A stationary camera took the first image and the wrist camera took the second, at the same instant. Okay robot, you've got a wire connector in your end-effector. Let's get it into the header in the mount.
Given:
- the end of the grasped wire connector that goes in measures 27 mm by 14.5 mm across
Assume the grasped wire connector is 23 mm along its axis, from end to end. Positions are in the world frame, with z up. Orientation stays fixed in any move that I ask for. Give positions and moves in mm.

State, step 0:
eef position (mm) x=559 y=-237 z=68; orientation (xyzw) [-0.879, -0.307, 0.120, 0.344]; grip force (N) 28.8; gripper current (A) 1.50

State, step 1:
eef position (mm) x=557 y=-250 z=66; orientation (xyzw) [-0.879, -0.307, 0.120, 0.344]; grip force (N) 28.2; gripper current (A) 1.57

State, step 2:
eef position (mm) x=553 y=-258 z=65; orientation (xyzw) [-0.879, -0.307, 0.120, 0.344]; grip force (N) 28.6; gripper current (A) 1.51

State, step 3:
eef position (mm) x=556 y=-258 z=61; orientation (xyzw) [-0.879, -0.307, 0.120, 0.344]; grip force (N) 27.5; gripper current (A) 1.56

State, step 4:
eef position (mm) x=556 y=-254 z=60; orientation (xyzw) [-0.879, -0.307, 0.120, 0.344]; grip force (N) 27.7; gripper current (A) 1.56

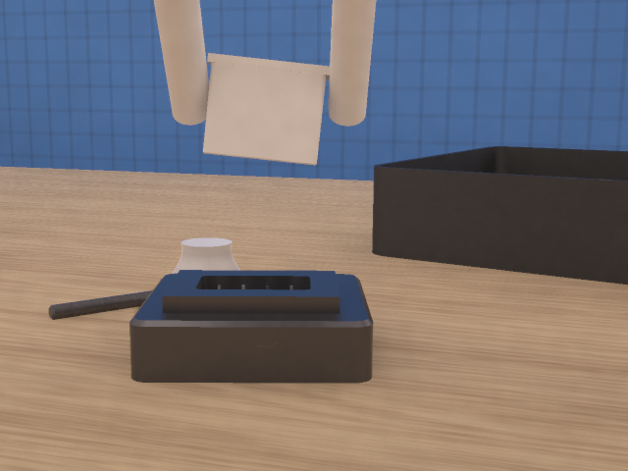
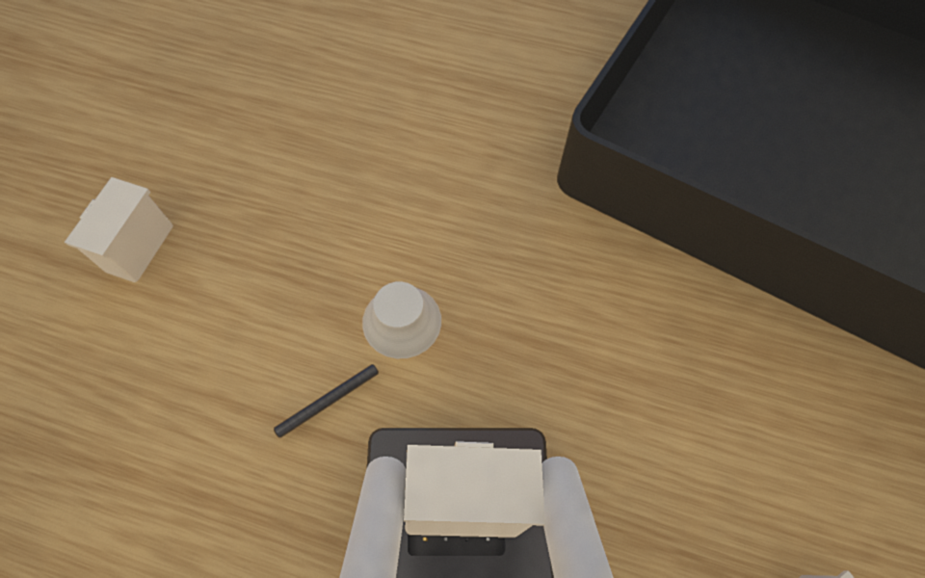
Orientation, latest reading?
[-0.879, -0.307, 0.120, 0.344]
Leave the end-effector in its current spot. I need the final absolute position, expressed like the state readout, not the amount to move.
x=556 y=-254 z=60
